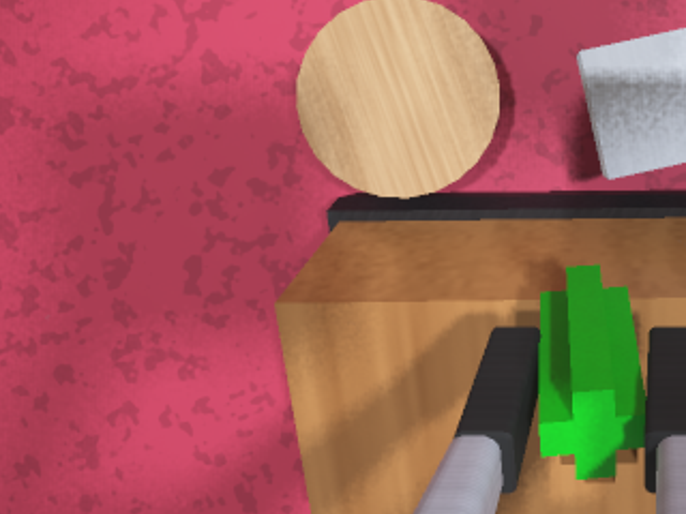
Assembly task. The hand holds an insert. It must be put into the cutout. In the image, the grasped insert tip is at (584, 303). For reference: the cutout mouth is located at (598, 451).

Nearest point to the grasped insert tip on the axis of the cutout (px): (596, 479)
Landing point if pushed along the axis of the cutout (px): (587, 281)
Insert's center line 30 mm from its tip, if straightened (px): (569, 414)
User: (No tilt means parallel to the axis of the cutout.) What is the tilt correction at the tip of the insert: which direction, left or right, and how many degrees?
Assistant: Right, 6°
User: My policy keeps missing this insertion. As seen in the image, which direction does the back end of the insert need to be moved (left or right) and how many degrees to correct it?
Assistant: Left, 6 degrees
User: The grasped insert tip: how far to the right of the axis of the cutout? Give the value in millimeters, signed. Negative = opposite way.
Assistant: -5.2
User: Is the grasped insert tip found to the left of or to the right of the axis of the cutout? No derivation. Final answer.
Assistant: Left
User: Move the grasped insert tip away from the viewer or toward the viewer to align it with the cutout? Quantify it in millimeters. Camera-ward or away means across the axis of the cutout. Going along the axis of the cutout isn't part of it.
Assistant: Away, 36.5 mm
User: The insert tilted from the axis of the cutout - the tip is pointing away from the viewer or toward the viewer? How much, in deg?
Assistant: Toward, 2°
